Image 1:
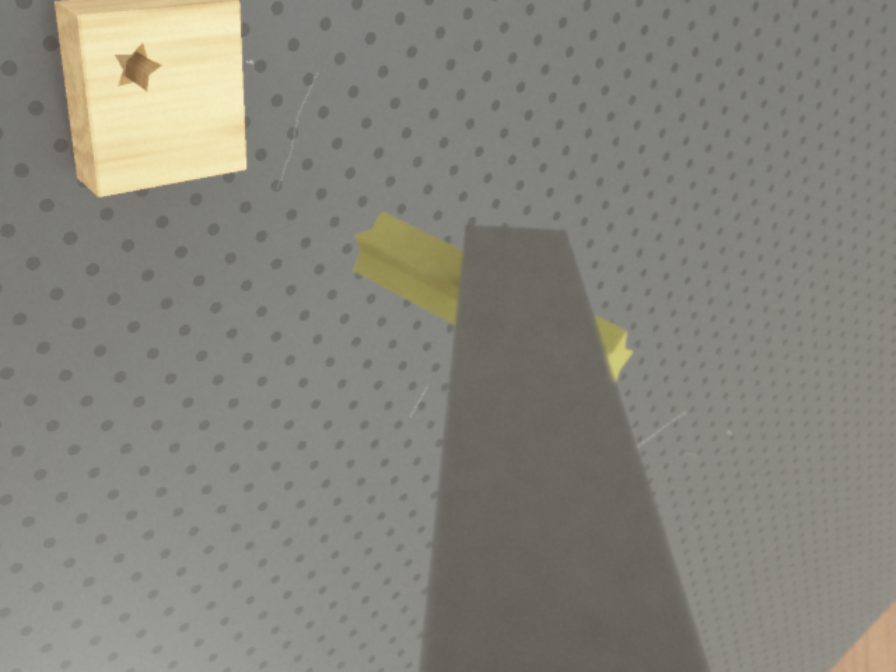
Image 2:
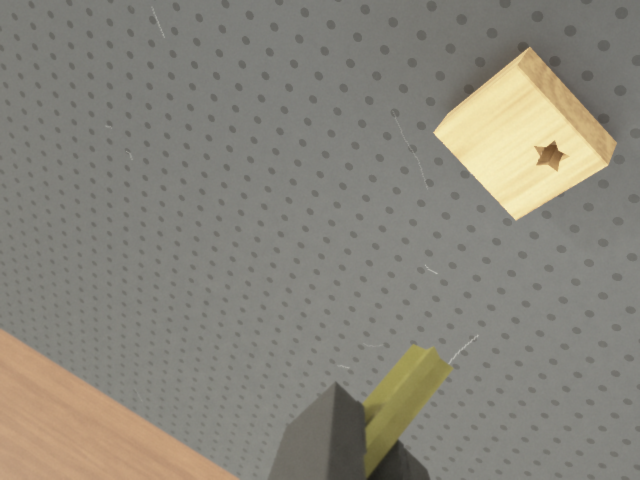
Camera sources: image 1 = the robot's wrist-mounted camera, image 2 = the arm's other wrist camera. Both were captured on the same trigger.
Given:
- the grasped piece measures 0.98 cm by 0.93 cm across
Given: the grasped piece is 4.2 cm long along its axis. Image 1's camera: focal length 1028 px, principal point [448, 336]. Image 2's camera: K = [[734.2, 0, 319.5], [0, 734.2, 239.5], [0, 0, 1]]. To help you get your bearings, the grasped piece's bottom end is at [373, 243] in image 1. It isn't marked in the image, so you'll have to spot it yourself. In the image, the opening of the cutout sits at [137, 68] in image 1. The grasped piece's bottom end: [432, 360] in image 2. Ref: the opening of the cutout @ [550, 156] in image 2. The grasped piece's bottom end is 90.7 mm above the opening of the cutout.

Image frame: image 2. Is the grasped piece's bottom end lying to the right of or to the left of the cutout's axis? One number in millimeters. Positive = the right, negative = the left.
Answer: -2.4

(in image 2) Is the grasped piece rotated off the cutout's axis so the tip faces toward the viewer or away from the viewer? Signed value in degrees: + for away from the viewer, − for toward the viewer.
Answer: -11

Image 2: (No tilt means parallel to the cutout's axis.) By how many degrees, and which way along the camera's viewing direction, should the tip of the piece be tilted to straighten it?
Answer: 11° away from the camera

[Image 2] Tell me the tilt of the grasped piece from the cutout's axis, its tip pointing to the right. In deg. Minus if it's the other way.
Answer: 10

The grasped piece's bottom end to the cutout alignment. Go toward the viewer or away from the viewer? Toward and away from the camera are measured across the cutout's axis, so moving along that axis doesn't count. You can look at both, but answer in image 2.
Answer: away

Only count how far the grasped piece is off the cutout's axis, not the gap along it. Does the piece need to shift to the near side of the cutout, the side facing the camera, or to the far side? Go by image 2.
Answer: far
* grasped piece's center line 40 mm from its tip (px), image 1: [598, 359]
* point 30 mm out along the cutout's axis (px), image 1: [199, 108]
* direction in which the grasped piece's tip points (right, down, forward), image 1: [-0.77, -0.42, 0.49]
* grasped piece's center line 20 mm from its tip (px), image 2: [374, 431]
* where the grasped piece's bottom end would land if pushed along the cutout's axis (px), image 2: [545, 147]
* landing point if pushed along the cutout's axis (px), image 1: [134, 83]
